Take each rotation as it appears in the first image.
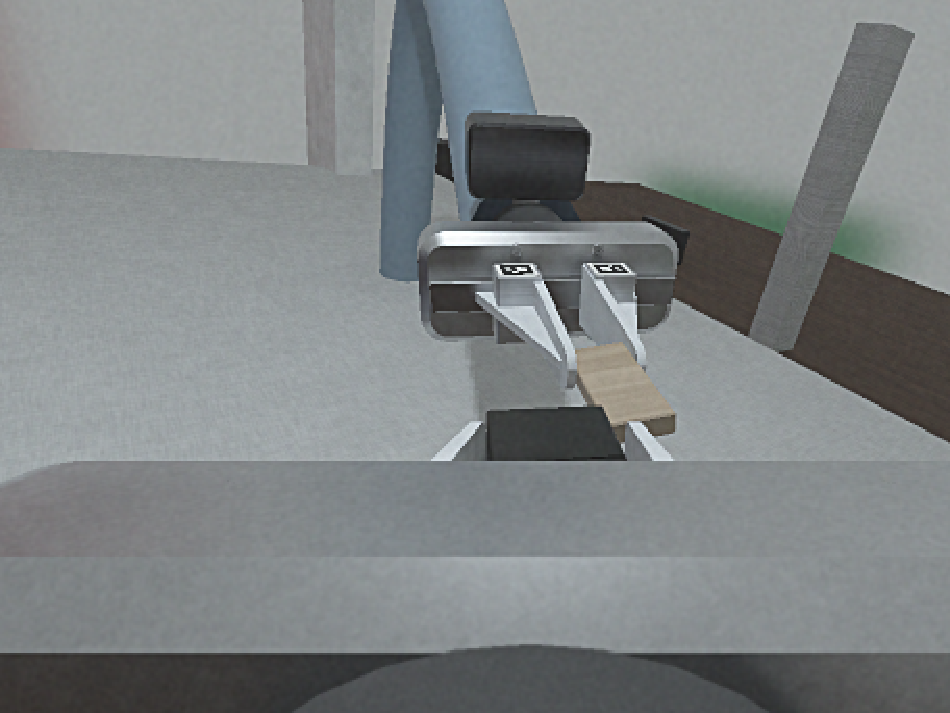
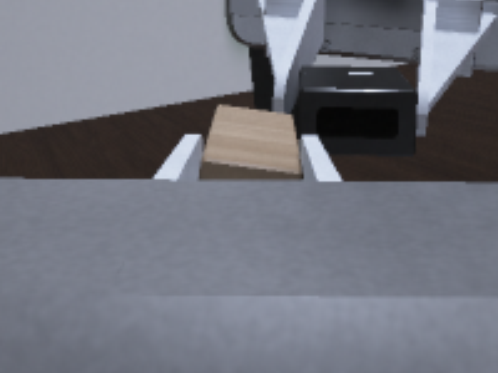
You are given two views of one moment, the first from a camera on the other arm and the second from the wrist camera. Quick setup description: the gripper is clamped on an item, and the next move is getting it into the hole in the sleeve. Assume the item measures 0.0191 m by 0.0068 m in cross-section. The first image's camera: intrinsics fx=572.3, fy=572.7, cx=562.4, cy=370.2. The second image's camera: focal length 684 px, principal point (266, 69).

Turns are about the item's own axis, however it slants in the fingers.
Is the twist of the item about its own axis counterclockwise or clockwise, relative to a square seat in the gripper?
counterclockwise

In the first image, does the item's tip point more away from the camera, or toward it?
toward
